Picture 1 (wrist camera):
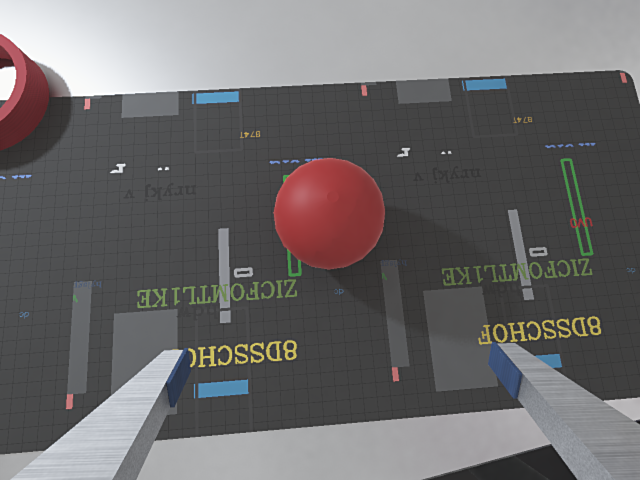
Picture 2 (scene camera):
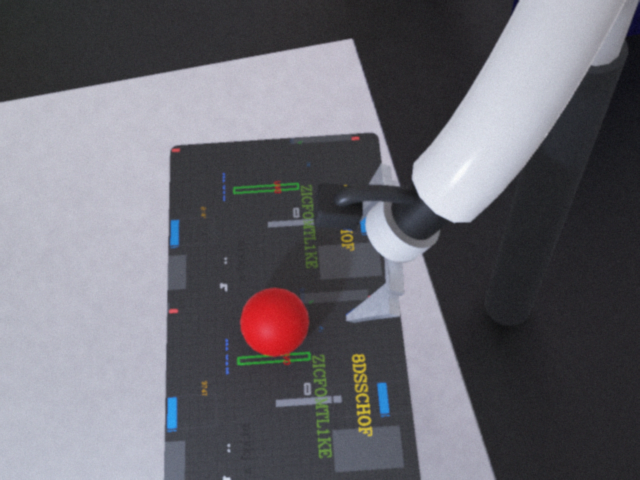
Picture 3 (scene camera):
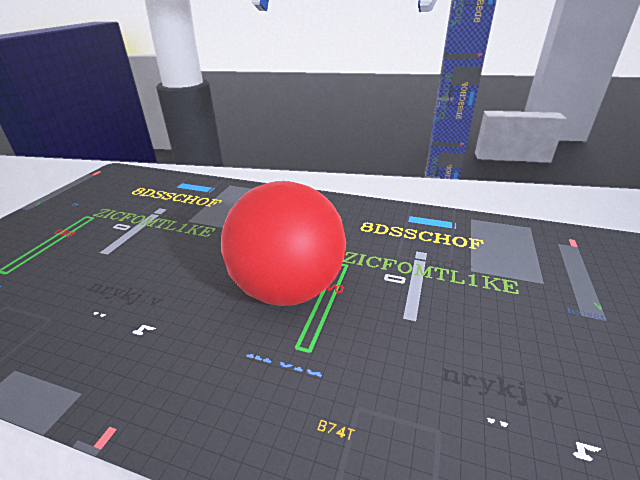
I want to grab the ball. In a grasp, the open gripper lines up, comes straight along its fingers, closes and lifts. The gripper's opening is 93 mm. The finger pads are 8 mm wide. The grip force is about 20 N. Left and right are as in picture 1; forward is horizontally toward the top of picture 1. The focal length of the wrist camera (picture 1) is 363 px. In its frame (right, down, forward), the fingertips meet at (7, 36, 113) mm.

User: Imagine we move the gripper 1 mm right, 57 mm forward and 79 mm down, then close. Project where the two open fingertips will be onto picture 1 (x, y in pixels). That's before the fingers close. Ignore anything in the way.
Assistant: (246, 233) and (413, 231)

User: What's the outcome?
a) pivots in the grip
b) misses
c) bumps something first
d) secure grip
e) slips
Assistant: b

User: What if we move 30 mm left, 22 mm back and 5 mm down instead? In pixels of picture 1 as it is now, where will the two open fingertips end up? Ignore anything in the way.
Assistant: (91, 431) and (394, 423)

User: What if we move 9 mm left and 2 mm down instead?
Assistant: (162, 358) and (457, 352)

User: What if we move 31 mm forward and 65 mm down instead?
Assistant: (236, 277) and (421, 275)

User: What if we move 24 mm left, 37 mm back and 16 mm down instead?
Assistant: (124, 473) and (407, 464)

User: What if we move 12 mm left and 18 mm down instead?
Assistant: (170, 353) and (431, 347)
